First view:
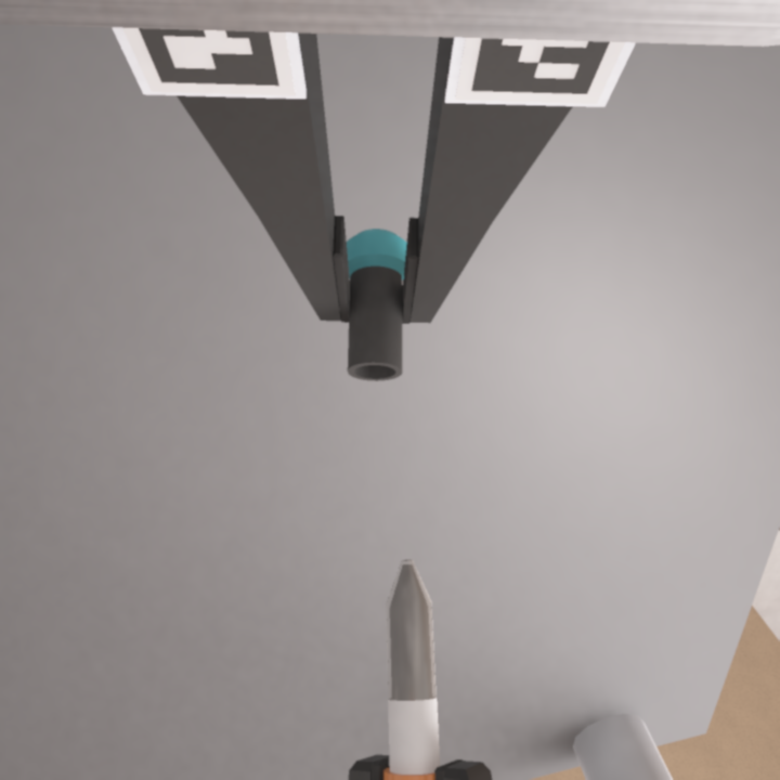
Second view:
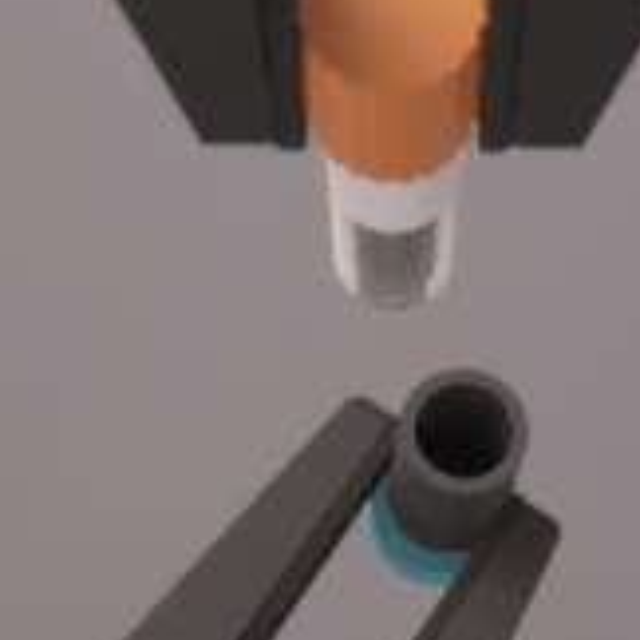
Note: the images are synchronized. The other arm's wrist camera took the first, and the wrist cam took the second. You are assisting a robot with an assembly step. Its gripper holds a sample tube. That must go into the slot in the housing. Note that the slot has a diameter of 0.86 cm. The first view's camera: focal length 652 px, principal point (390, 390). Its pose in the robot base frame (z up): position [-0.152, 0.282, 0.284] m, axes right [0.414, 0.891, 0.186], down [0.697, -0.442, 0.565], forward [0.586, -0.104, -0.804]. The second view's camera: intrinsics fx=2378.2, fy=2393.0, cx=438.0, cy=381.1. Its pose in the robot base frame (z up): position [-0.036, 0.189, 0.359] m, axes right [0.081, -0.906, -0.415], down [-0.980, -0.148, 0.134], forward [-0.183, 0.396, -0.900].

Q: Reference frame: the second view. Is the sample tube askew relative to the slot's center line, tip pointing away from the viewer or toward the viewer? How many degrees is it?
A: away, 2 degrees
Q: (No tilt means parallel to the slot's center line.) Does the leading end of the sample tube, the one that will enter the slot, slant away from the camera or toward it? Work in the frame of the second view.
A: away
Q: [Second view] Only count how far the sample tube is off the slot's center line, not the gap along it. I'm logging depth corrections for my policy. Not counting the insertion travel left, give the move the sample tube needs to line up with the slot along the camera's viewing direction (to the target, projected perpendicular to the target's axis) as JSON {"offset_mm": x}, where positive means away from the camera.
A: {"offset_mm": 2.5}
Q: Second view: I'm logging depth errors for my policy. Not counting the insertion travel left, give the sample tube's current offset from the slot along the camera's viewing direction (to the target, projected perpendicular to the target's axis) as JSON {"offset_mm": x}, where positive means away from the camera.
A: {"offset_mm": -2.5}
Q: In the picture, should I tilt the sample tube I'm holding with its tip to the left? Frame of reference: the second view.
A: Yes
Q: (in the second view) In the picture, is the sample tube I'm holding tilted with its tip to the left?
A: No
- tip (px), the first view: (407, 560)
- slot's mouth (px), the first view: (375, 372)
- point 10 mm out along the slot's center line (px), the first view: (374, 419)
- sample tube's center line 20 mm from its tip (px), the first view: (411, 682)
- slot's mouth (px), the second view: (464, 430)
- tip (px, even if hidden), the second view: (393, 288)
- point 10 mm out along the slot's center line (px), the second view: (473, 395)
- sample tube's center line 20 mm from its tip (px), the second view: (393, 185)
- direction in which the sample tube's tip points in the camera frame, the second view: [-0.02, 0.29, 0.96]
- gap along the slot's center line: 37.4 mm
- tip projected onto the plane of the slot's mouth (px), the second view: (371, 439)
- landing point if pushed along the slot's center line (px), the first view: (406, 363)
